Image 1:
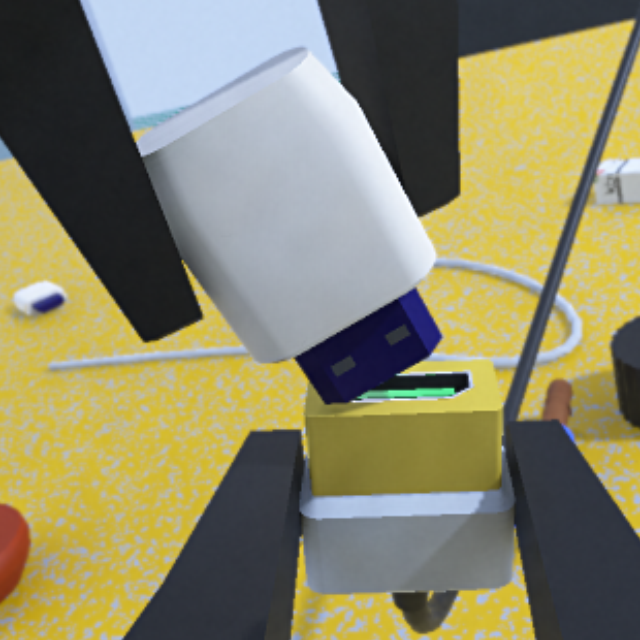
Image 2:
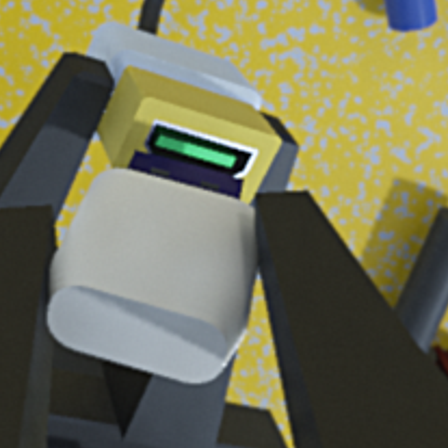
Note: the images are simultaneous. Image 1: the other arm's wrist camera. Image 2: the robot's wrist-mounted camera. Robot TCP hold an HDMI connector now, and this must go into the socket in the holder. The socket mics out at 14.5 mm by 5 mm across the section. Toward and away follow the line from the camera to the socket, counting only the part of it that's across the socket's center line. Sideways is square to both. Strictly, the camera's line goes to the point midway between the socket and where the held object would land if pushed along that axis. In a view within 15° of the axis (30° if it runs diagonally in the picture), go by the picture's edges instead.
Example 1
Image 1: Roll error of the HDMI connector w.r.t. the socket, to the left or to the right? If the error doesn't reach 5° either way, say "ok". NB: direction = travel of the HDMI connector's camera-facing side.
Right

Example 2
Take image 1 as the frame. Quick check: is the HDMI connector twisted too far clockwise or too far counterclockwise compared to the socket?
counterclockwise

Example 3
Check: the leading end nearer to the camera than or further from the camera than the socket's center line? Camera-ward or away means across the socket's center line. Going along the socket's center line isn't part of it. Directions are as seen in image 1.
Nearer

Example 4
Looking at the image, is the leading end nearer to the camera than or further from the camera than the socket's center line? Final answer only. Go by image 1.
Nearer

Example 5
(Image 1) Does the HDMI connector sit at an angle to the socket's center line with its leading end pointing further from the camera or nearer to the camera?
Further

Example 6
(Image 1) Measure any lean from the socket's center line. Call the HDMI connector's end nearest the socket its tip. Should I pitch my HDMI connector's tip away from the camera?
No.

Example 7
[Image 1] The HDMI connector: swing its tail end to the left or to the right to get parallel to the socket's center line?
Right

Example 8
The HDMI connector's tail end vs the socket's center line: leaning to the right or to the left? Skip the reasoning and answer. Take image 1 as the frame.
Left

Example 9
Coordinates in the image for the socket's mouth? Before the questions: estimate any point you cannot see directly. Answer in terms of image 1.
(402, 386)

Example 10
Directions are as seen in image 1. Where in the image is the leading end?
(384, 370)

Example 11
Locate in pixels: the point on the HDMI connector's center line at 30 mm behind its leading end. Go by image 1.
(231, 121)

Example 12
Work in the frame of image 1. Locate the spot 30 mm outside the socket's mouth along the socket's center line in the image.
(391, 105)

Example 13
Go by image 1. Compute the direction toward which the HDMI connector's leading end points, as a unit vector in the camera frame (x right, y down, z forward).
[0.44, 0.73, 0.52]

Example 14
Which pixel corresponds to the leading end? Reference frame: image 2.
(186, 178)

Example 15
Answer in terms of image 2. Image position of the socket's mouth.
(198, 154)

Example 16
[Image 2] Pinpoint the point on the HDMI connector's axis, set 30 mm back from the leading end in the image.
(140, 321)

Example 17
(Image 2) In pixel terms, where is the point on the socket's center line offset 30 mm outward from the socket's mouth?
(284, 296)

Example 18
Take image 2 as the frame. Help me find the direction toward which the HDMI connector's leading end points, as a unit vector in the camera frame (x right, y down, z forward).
[0.20, -0.38, 0.90]

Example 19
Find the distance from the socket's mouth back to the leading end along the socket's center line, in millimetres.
3.4 mm

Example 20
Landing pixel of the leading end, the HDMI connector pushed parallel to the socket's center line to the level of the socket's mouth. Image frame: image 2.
(178, 165)

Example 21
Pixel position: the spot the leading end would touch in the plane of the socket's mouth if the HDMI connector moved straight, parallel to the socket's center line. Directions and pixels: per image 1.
(385, 398)
